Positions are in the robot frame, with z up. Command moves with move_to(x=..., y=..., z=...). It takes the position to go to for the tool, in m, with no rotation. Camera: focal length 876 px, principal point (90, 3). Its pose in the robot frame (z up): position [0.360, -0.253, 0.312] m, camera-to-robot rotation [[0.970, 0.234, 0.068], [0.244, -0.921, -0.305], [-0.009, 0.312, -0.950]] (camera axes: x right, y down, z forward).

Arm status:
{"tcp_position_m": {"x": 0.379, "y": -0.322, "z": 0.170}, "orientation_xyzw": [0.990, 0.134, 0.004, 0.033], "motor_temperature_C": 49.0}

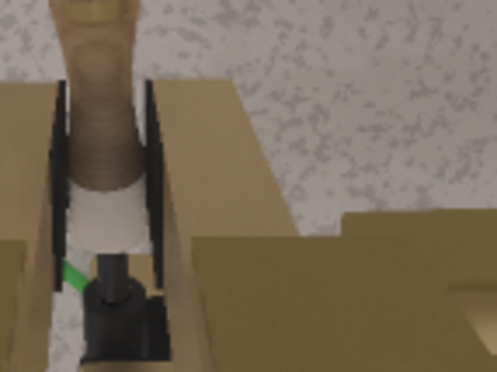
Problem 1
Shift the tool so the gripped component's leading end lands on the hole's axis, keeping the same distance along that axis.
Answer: move_to(x=0.379, y=-0.322, z=0.167)
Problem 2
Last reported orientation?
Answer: [0.990, 0.134, 0.004, 0.033]
